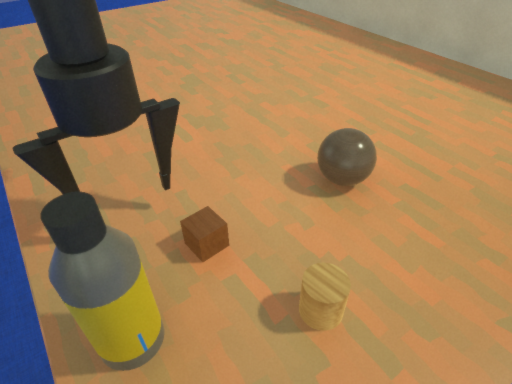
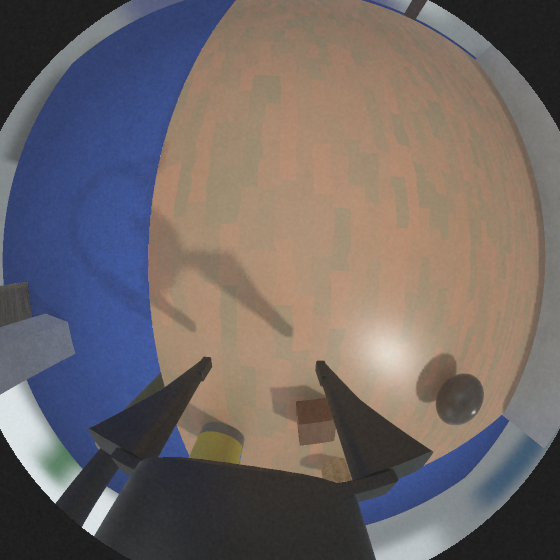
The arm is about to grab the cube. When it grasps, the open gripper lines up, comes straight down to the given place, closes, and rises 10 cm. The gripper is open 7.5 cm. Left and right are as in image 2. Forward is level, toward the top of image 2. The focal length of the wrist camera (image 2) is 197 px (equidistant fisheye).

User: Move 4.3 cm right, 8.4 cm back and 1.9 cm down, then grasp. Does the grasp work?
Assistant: Yes.

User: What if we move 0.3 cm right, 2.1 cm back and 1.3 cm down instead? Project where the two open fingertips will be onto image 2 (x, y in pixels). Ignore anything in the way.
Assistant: (223, 376) and (314, 378)

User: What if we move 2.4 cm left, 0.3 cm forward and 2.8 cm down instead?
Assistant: (195, 341) and (281, 346)

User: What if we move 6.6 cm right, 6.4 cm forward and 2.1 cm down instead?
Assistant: (301, 271) and (390, 274)

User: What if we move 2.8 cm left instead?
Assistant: (178, 358) and (276, 366)

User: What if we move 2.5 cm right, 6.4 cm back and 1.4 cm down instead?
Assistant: (252, 414) and (333, 412)

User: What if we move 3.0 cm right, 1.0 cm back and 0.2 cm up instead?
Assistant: (252, 378) and (353, 375)
